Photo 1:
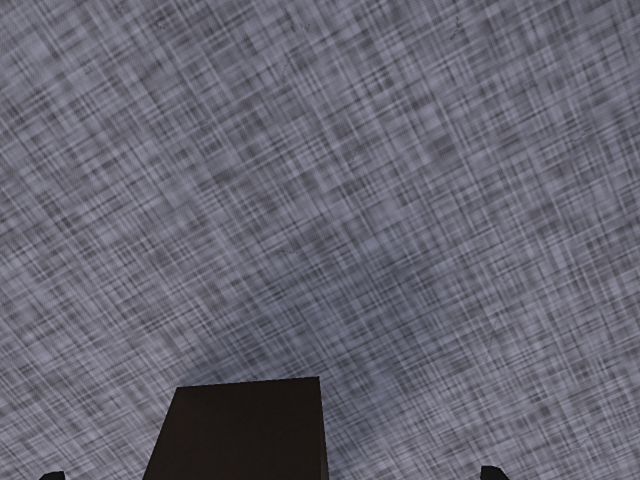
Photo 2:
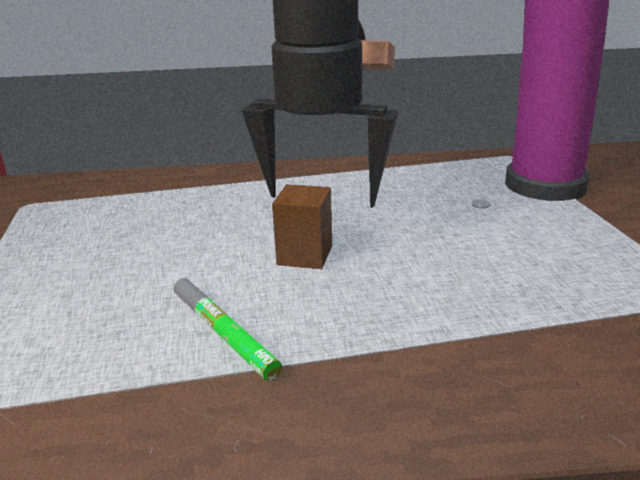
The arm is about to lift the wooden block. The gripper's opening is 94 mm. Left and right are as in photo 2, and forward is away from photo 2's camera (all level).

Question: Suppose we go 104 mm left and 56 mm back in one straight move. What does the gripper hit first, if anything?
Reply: The wooden block
